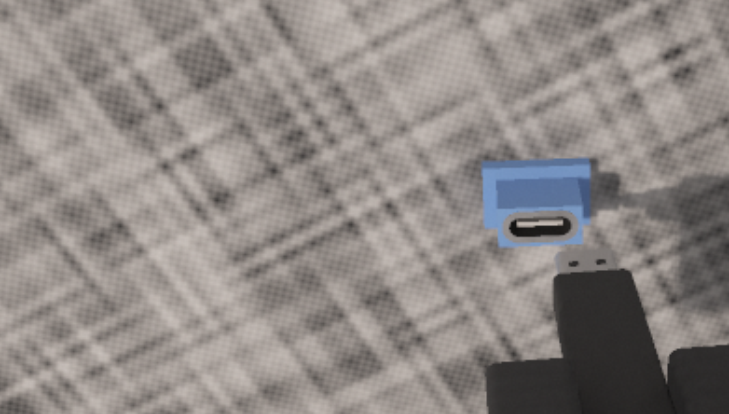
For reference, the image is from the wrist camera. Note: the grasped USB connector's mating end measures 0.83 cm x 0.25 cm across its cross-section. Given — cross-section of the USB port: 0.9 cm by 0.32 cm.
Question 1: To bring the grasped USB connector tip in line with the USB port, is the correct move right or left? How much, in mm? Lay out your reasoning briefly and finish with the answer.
Tip at (583, 256), USB port at (540, 226)
Gap along the axis ≈ 6.5 mm
Pushed straight in, it lands at (578, 229)
Its miss has a component of 37.4 px right
Scale that way ≈ 6.97 px/mm
Offset = 37.4 / 6.97 = 5.4 mm
Answer: left, 5.4 mm
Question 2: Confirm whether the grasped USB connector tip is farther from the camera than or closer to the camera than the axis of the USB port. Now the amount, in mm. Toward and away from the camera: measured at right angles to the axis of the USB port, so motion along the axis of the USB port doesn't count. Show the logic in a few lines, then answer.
Tip at (583, 256), USB port at (540, 226)
Gap along the axis ≈ 6.5 mm
Pushed straight in, it lands at (578, 229)
Its miss has a component of 8.6 px farther from the camera
Scale that way ≈ 5.97 px/mm
Offset = 8.6 / 5.97 = 1.4 mm
Answer: farther, 1.4 mm
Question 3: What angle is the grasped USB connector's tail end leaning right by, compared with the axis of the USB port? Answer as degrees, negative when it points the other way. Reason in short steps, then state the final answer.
Tip at (583, 256)
20 mm back along its center line: (608, 357)
If it were straight, that would be at (603, 356)
The difference has a component of 5.6 px right
At about 8.55 px/mm, that's 5.6 / 8.55 = 0.7 mm
Its tail end leans asin(0.7 / 20) = 2° that way, so its tip points left
Answer: 2
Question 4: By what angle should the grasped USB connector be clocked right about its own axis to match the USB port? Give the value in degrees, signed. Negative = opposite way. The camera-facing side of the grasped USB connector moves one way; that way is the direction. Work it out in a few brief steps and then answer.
Across its tip, its midline runs from (554, 258) to (613, 253)
Matched to the USB port, that would run from (554, 257) to (613, 254)
So it's rolled about 1° left
Answer: 1
